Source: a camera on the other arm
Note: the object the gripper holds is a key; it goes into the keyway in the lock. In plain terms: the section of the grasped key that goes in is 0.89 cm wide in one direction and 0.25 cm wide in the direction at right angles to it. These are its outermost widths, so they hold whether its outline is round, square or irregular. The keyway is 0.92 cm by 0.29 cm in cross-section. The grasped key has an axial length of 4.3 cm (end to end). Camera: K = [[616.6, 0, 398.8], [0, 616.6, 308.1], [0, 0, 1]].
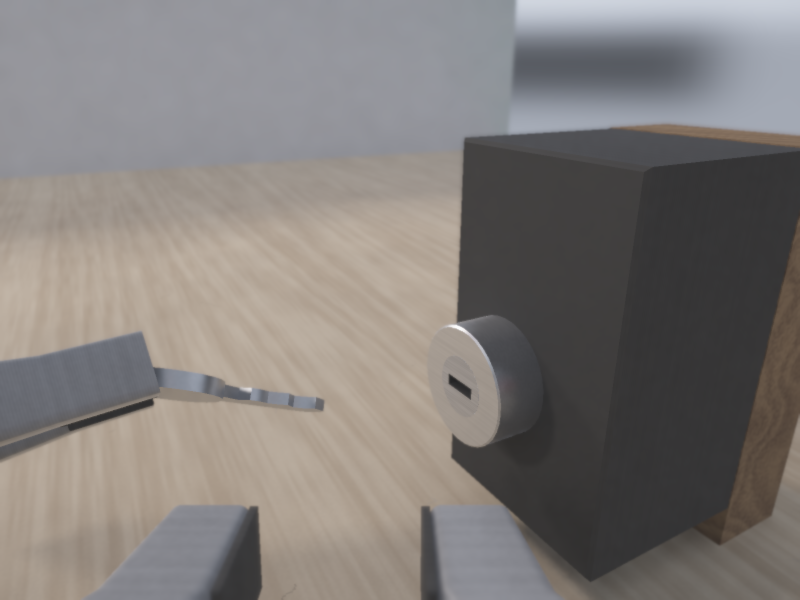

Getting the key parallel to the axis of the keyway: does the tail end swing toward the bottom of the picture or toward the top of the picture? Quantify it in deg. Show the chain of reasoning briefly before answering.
Leading end at [321, 406]
30 mm back along its center line: [183, 387]
If it were straight, that would be at [184, 444]
The difference has a component of 54.7 px toward the top of the picture
At about 4.94 px/mm, that's 54.7 / 4.94 = 11.1 mm
Its tail end leans asin(11.1 / 30) = 22° that way, so its leading end points toward the bottom of the picture
Answer: Down, 22°

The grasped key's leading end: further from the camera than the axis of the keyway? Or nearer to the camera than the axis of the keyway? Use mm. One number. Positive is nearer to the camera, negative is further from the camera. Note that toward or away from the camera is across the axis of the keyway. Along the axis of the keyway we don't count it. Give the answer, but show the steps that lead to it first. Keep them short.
Leading end at [321, 406], keyway at [459, 386]
Gap along the axis ≈ 31.4 mm
Pushed straight in, it lands at [438, 373]
Its miss has a component of 16.6 px further from the camera
Scale that way ≈ 2.11 px/mm
Offset = 16.6 / 2.11 = 7.9 mm
Answer: -7.9

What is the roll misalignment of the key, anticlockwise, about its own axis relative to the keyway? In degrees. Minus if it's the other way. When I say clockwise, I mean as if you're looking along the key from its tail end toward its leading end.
+32

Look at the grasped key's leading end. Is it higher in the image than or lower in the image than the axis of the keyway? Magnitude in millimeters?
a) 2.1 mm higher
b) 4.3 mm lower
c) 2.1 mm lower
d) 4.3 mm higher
d

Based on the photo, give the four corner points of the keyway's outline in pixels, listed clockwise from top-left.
[448, 373], [471, 389], [471, 400], [448, 383]

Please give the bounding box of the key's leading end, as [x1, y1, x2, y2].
[319, 399, 324, 412]

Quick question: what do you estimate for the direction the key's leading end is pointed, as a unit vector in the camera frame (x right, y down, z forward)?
[0.88, 0.19, 0.42]

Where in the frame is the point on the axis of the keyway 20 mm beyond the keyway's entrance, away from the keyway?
[385, 408]

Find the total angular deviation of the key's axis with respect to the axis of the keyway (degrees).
22°

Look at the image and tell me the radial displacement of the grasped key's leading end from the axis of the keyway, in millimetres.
8.9 mm
